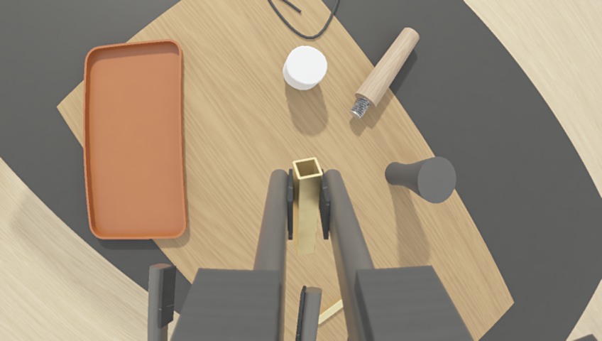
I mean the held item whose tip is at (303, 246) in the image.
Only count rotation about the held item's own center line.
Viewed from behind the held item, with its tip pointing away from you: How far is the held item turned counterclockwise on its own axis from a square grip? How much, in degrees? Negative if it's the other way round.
14
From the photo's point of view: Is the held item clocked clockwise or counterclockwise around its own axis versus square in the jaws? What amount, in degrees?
Counterclockwise, 14°
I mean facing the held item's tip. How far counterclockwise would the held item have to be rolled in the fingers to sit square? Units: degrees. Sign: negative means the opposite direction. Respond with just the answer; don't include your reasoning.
14
